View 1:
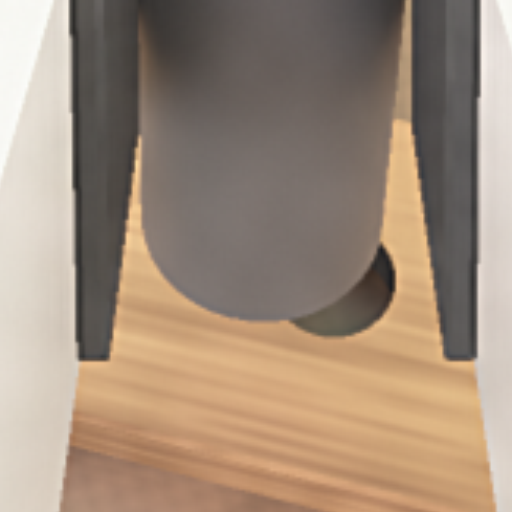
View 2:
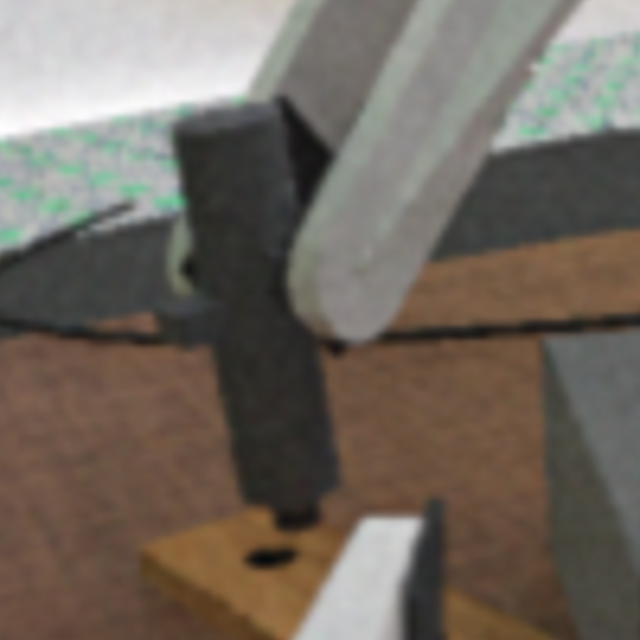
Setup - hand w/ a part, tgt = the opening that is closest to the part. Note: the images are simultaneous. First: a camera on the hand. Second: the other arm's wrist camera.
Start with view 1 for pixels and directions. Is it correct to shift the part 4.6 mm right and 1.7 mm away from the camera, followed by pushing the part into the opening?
Not yet. Tilt the part's top 4.7° toward the camera, pivoting on its bottom. Then make that move, and slide it straight in.
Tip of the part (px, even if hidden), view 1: (260, 262)
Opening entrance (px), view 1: (332, 278)
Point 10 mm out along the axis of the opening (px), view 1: (335, 207)
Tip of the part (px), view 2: (298, 522)
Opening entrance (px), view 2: (270, 557)
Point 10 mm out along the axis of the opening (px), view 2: (263, 492)
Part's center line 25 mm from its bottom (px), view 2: (266, 355)
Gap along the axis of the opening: 5.8 mm
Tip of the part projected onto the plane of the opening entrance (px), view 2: (302, 560)
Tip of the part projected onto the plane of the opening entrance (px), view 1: (260, 302)
